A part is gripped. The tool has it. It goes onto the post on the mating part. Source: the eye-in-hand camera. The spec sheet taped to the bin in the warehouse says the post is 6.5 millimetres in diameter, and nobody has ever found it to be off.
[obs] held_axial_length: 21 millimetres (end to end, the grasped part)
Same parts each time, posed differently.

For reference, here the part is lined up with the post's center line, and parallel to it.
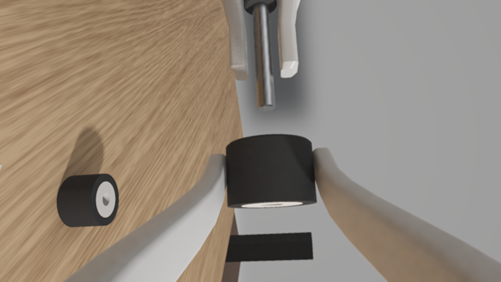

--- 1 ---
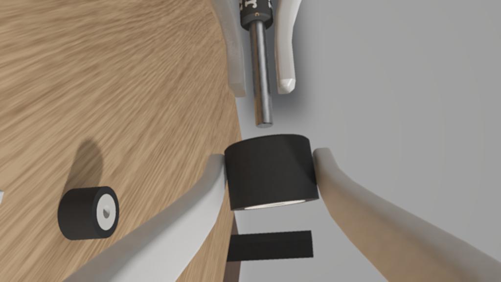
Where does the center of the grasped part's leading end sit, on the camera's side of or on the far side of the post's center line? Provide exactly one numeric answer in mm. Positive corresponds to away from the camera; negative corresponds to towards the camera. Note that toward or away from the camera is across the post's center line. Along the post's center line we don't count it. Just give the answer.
-2.9
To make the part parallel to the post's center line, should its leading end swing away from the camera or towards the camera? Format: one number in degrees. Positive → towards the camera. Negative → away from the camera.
-1

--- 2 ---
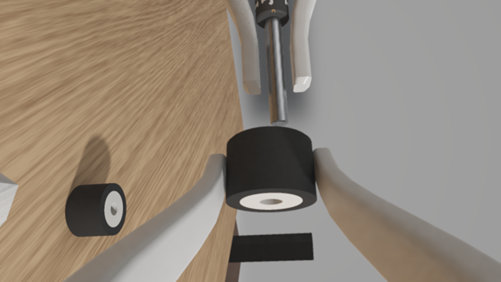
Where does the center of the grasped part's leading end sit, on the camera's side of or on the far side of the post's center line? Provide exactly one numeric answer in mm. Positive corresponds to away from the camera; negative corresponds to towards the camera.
-0.4
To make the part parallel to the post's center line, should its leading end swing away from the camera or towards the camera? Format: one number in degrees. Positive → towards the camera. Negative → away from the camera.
10

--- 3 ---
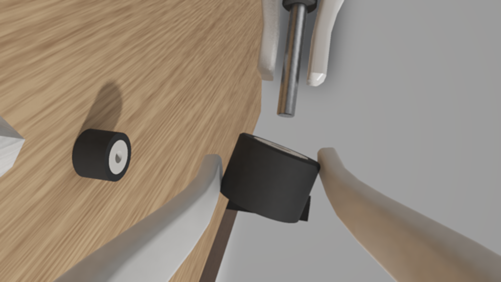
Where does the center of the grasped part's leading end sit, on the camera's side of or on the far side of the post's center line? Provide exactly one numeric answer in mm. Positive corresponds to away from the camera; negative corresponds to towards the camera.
-4.0
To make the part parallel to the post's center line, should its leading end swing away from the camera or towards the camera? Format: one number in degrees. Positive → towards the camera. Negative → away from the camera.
-10

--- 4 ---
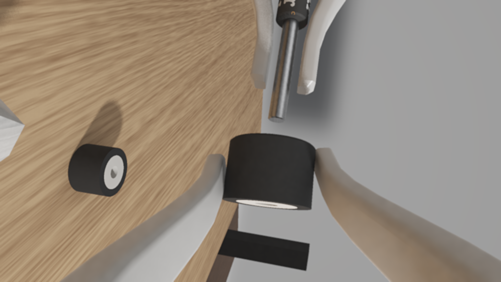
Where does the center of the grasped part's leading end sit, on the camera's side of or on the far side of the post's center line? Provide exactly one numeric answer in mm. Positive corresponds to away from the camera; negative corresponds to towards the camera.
-6.2
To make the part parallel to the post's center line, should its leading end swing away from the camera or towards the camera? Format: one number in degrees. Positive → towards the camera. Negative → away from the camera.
0

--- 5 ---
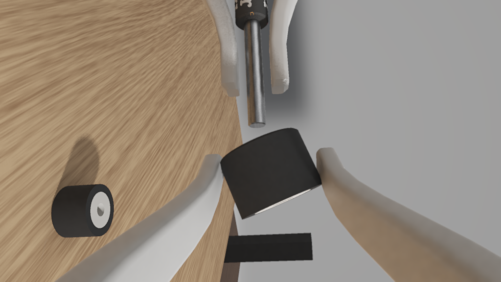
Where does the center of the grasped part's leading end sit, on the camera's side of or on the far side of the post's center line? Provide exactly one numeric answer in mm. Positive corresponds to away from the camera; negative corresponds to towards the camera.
-1.9
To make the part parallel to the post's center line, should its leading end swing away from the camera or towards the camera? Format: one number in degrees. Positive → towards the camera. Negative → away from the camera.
-1

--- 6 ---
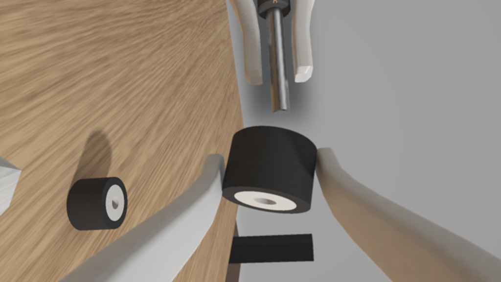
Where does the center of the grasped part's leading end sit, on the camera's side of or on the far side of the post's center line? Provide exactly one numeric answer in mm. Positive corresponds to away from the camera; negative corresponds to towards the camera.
0.1
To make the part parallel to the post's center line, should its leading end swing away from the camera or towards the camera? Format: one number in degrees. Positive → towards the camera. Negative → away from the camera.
10

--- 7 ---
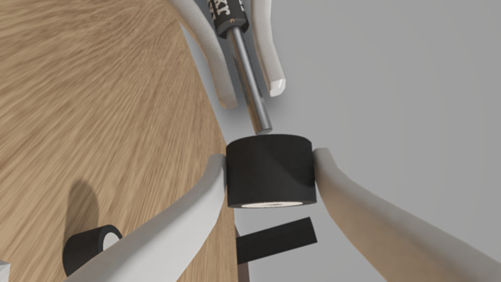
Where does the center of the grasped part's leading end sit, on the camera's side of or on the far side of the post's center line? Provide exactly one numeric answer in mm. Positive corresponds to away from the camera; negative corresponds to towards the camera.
0.6
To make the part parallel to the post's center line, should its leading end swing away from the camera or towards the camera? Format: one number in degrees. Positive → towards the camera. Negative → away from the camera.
2
